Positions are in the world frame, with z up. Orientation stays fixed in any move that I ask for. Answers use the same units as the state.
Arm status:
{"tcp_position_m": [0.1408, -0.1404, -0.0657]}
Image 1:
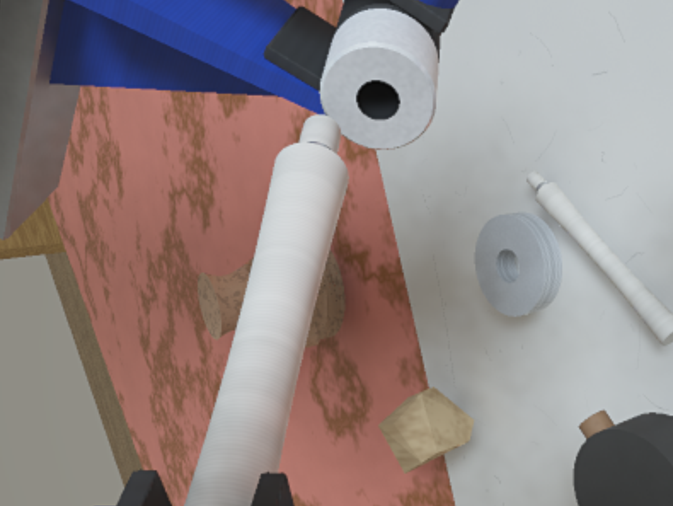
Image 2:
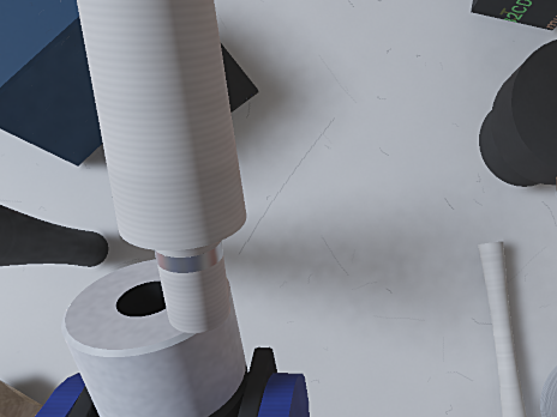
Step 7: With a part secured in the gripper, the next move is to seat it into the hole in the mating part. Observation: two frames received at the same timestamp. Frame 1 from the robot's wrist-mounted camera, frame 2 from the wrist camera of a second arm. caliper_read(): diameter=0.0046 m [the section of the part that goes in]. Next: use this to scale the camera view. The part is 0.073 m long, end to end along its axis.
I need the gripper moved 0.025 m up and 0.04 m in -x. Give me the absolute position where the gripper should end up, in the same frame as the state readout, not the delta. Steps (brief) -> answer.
Now at [0.1408, -0.1404, -0.0657]
Move by [-0.0400, 0.0000, 0.0250]
x: 0.1408 - 0.0400 = 0.1008
y: -0.1404 + 0.0000 = -0.1404
z: -0.0657 + 0.0250 = -0.0407
=> [0.1008, -0.1404, -0.0407]
